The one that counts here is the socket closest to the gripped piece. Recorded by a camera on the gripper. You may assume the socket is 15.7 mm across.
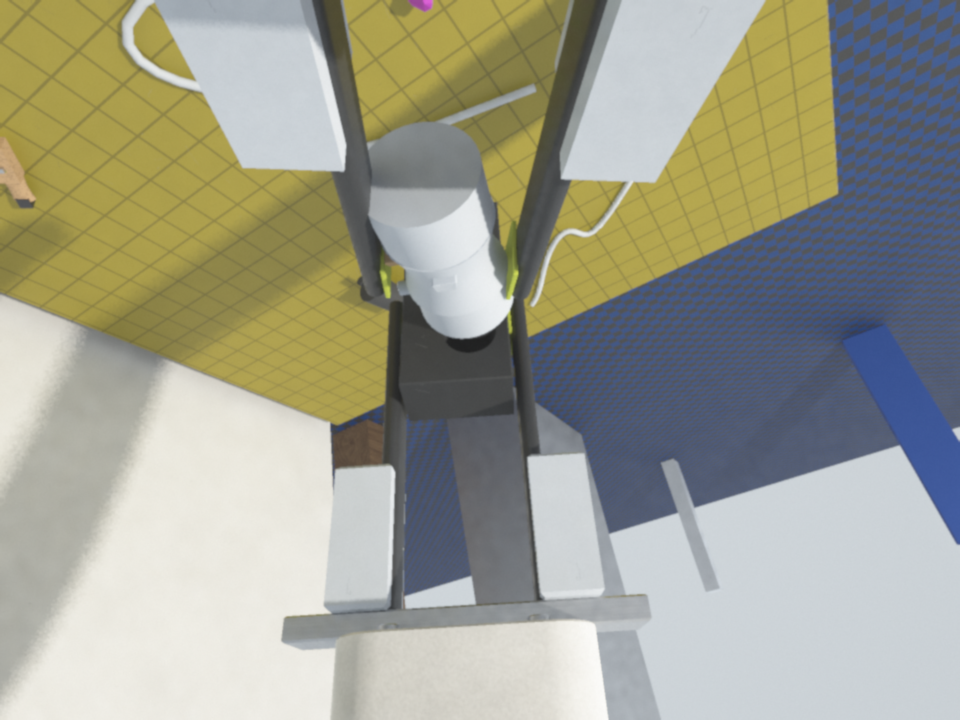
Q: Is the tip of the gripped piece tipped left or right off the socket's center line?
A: Right

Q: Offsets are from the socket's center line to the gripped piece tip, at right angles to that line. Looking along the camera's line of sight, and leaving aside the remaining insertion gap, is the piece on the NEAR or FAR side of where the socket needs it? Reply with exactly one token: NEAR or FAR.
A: FAR

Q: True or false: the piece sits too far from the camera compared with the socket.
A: True

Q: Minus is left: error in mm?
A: 2 mm

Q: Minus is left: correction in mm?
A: -2 mm

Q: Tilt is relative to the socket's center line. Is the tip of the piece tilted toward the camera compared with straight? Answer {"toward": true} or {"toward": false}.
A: {"toward": false}

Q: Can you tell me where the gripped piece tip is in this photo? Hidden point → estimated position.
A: x=475, y=317

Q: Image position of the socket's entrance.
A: x=469, y=331

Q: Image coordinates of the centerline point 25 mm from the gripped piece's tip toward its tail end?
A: x=457, y=273

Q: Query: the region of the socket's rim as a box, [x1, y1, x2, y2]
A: [443, 311, 495, 352]

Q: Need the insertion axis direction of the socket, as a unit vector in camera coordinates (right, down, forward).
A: [0.05, 0.59, 0.81]

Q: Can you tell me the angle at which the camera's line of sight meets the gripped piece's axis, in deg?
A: 28.8

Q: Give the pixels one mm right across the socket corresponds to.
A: 3.4

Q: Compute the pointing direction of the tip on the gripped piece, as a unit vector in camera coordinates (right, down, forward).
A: [0.17, 0.38, 0.91]

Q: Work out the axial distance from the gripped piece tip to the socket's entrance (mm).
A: 3

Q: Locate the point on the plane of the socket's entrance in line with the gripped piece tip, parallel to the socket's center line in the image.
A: x=476, y=324

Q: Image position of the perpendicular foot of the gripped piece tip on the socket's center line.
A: x=468, y=324

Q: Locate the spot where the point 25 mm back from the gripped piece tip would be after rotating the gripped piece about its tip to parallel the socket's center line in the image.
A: x=469, y=254

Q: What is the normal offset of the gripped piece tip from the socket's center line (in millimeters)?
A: 3
